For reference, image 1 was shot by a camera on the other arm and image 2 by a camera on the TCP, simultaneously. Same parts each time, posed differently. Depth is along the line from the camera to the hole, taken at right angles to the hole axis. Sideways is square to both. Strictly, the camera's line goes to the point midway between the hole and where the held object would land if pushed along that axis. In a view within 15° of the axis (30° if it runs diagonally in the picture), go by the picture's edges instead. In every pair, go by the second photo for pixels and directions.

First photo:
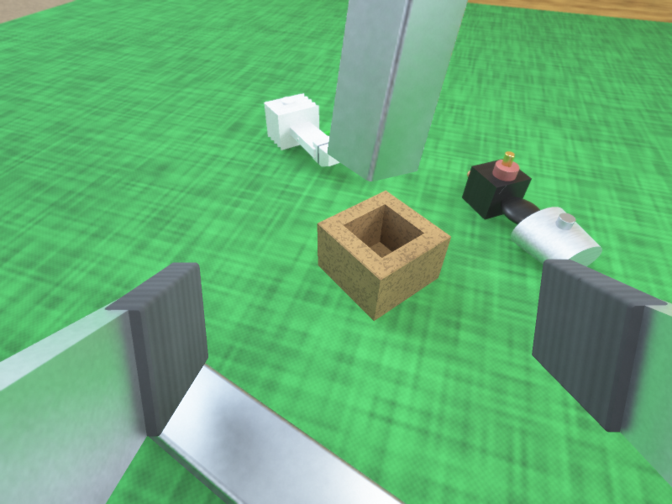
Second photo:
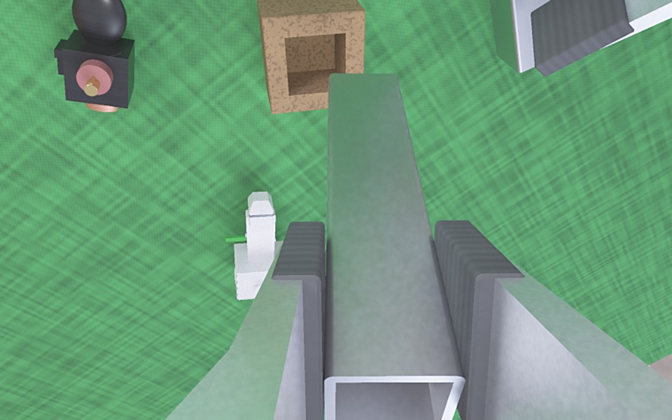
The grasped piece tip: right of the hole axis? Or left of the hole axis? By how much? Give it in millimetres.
right, 8 mm
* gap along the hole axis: 31 mm

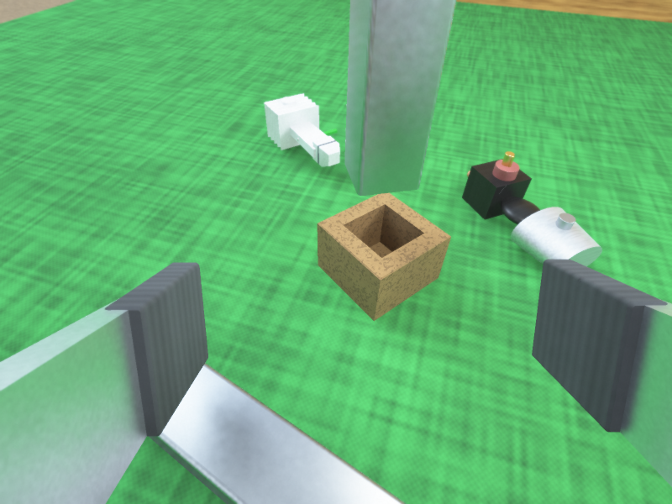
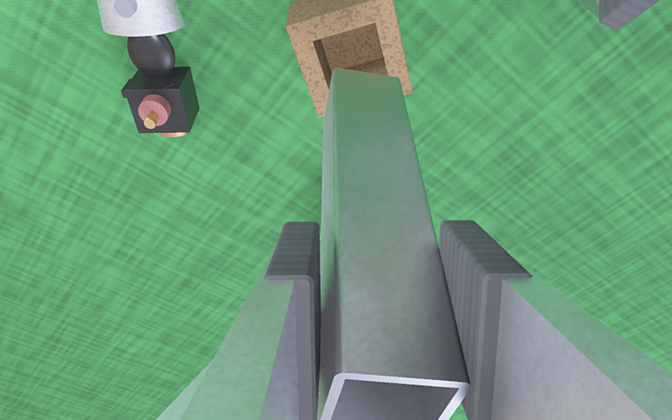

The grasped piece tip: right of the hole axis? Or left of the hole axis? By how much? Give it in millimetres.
right, 2 mm

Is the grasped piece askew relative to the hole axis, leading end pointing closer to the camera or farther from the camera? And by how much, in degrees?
closer, 1°
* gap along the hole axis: 21 mm

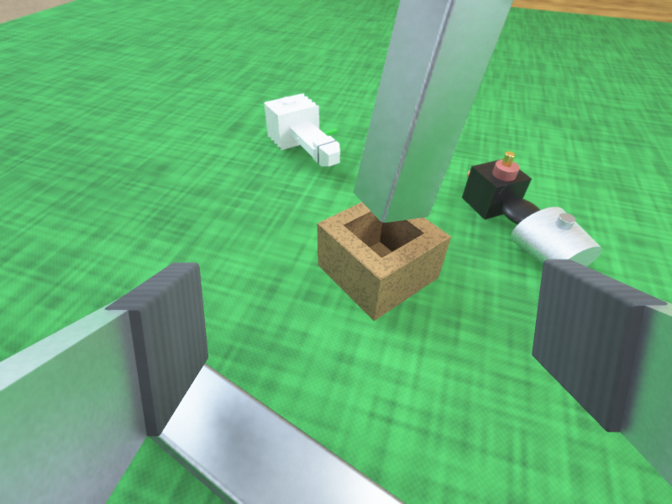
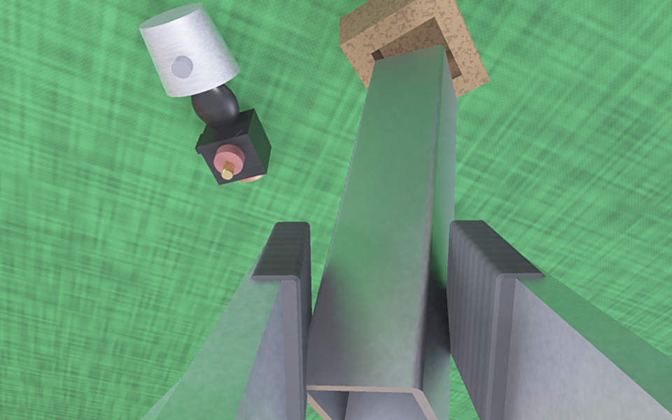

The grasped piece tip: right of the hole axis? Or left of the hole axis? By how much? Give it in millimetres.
left, 2 mm

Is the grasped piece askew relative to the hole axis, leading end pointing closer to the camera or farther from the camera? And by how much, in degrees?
closer, 3°
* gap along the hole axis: 11 mm
